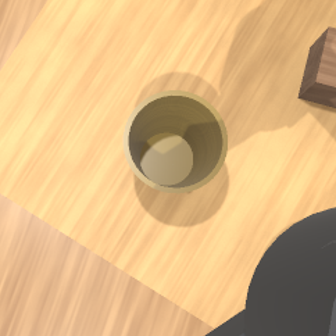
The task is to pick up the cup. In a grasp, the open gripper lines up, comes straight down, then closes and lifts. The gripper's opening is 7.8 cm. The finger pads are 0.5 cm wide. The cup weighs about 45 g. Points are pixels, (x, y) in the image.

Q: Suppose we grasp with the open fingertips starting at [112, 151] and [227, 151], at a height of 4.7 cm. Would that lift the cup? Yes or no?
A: Yes
